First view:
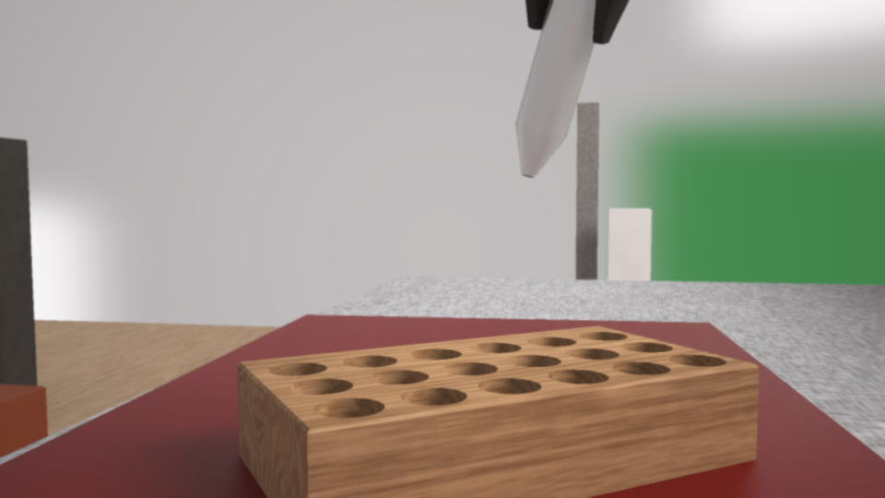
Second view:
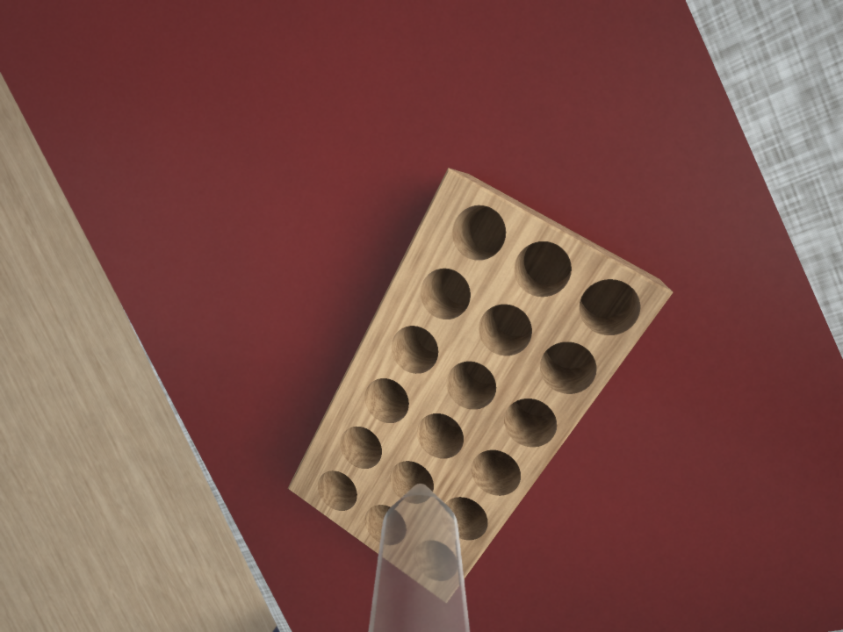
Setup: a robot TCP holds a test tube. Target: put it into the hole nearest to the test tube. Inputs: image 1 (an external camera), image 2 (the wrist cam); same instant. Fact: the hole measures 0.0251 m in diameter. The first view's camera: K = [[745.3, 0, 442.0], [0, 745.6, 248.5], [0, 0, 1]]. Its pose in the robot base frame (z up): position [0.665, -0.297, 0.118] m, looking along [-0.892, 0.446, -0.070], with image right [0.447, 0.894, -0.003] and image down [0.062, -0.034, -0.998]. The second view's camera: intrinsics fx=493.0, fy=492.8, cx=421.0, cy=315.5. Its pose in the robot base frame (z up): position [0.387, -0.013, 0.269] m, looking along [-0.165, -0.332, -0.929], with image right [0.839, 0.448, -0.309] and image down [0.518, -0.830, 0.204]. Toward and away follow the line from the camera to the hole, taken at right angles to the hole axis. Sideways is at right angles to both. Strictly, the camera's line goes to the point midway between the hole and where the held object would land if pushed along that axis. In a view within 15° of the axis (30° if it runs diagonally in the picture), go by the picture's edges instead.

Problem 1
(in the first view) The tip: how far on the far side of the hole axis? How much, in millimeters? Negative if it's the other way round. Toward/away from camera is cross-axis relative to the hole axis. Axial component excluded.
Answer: -8
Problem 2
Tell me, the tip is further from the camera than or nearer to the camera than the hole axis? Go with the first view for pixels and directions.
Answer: nearer
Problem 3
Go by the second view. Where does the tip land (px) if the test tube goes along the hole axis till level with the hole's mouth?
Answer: (472, 401)
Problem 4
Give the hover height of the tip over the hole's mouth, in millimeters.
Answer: 83 mm
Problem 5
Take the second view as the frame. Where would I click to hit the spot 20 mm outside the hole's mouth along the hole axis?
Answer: (461, 400)
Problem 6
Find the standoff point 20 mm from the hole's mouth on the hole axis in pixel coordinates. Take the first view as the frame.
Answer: (533, 317)
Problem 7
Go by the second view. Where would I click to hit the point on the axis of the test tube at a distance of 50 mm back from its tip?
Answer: (419, 607)
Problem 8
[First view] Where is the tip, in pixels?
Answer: (527, 176)
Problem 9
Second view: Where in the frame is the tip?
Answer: (420, 491)
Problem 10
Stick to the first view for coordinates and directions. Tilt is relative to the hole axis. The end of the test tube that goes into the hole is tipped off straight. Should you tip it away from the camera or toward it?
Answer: toward
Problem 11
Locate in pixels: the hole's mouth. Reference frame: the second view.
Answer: (470, 385)
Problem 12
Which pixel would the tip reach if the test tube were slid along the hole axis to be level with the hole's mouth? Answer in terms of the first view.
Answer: (526, 364)
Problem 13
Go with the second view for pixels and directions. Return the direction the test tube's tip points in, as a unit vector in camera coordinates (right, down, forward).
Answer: [0.00, -0.21, 0.98]
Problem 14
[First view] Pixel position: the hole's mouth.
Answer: (533, 360)
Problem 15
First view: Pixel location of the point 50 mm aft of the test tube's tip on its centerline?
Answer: (560, 61)
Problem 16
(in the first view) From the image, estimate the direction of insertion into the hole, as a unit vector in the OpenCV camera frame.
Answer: [0.00, 1.00, 0.07]
